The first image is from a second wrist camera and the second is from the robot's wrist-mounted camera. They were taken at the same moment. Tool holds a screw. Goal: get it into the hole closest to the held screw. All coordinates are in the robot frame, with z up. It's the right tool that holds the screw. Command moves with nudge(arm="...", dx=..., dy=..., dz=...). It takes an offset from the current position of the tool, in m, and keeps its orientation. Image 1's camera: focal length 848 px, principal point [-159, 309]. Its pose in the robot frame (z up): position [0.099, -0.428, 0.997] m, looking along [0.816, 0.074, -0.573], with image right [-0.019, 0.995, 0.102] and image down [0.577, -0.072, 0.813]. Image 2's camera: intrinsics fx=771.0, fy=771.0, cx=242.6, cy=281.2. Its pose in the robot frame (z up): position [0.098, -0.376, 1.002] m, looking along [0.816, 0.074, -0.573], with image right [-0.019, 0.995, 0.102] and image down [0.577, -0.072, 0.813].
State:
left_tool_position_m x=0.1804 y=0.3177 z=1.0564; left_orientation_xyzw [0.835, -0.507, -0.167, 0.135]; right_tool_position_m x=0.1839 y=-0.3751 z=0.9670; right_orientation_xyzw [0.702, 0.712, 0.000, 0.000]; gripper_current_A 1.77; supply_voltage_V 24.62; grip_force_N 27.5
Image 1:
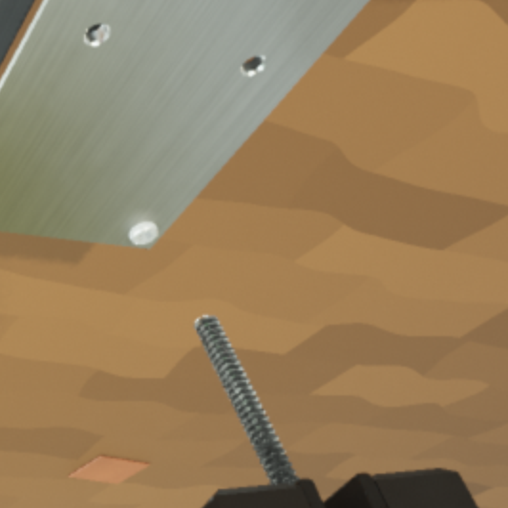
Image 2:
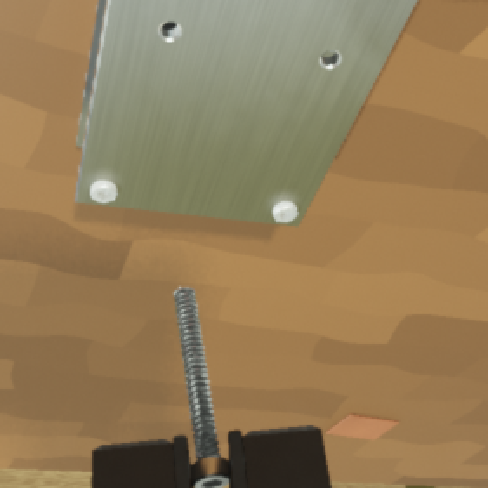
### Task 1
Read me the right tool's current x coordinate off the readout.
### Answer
0.1839 m
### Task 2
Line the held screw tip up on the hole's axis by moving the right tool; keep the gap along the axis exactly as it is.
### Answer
nudge(arm="right", dx=-0.0023, dy=0.0007, dz=0.0000)
